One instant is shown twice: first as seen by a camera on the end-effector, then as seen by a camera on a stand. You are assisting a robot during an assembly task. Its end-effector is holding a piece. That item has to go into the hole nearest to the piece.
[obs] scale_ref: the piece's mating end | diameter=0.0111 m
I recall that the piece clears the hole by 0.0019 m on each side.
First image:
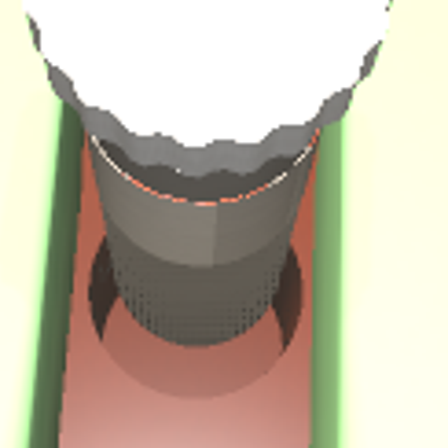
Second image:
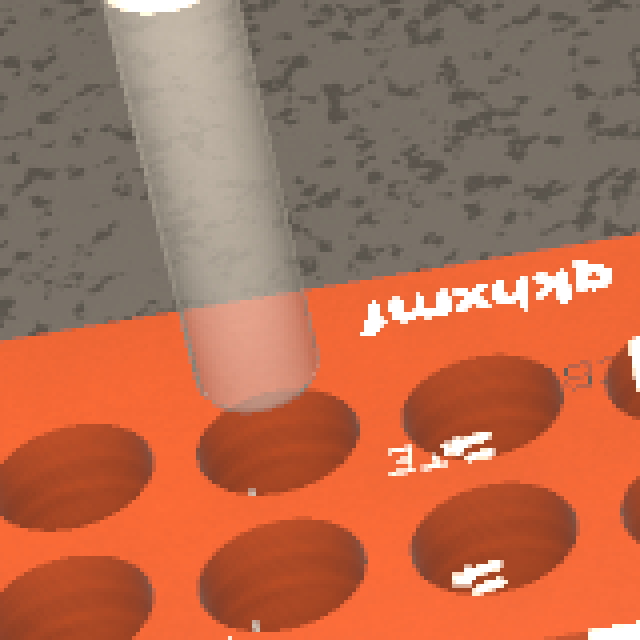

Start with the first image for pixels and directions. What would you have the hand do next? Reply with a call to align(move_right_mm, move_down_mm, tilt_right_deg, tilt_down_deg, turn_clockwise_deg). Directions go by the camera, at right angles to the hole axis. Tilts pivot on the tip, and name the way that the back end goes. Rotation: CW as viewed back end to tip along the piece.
align(0.0, 0.8, 0, 0, 0)
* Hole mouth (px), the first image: (195, 291)
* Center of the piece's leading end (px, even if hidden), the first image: (197, 265)
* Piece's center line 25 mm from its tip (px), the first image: (199, 211)
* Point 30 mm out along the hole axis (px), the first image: (199, 232)
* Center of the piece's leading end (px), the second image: (259, 377)
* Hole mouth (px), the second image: (278, 441)
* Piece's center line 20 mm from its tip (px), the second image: (217, 200)
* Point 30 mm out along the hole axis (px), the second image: (215, 179)
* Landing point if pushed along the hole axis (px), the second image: (276, 447)
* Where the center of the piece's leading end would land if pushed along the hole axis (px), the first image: (196, 280)
